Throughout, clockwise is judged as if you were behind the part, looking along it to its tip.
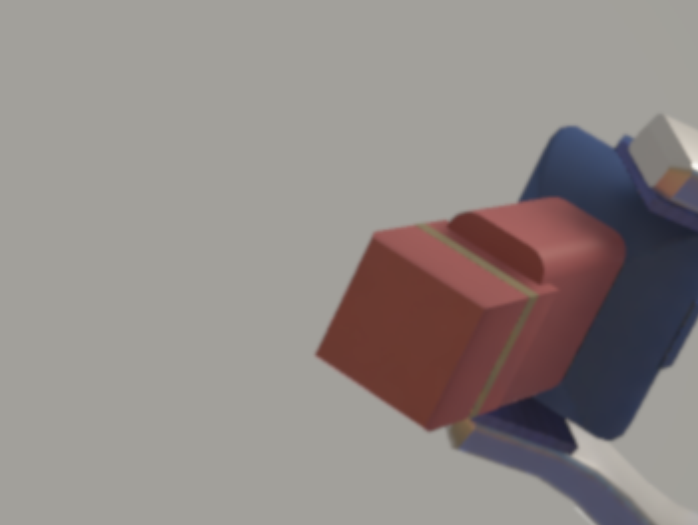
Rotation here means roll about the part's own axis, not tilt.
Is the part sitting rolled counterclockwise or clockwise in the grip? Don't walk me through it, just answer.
Clockwise
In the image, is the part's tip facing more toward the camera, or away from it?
Toward
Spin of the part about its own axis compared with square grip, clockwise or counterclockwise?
Clockwise
